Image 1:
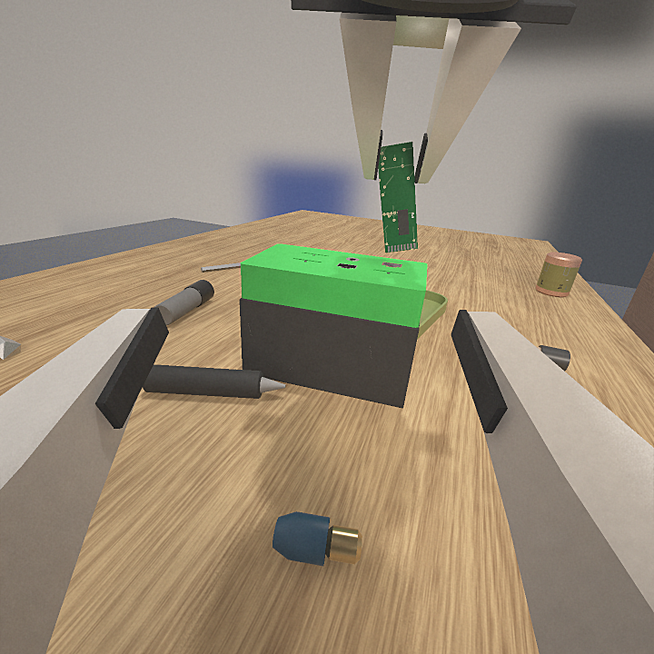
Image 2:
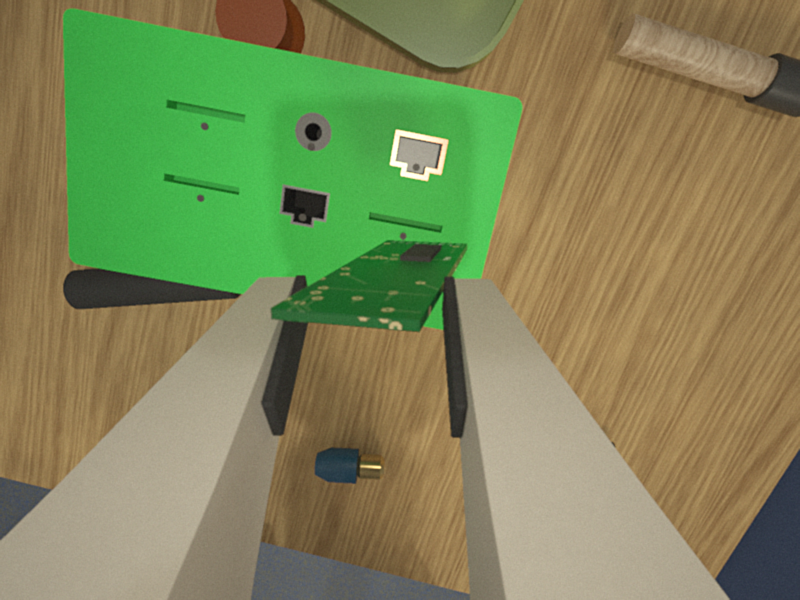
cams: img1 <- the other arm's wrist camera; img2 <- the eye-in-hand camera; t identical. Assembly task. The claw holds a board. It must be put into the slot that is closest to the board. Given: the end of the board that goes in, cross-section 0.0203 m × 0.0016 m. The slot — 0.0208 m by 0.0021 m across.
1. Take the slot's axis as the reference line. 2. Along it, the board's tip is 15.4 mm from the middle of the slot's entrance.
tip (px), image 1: [401, 250]
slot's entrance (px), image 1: [389, 271]
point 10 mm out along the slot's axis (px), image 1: [391, 256]
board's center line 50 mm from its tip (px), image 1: [395, 165]
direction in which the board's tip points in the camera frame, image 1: [0.15, 0.90, 0.40]
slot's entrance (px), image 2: [405, 222]
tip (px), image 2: [426, 244]
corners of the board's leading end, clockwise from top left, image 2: [387, 239], [467, 243], [467, 249], [387, 246]
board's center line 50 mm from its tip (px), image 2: [366, 298]
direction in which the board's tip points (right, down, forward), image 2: [0.23, -0.27, 0.93]
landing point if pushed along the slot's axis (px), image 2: [424, 234]
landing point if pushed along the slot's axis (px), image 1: [397, 274]
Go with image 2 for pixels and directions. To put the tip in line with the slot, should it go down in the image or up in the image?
up
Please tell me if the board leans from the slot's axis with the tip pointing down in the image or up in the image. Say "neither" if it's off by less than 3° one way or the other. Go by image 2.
neither
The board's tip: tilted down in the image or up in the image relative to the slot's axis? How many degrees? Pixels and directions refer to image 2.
down, 1°
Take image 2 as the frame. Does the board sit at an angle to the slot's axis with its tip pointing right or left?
right
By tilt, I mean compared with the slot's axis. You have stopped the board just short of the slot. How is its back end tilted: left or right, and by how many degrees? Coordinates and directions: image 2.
Left, 13°
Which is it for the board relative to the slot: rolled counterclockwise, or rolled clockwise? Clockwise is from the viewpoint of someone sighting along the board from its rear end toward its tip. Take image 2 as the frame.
counterclockwise
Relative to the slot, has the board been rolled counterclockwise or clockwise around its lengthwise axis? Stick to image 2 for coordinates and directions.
counterclockwise
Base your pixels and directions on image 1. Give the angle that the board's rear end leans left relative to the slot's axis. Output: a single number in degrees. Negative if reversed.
13
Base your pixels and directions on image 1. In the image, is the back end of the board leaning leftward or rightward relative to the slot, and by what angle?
Leftward, 13°
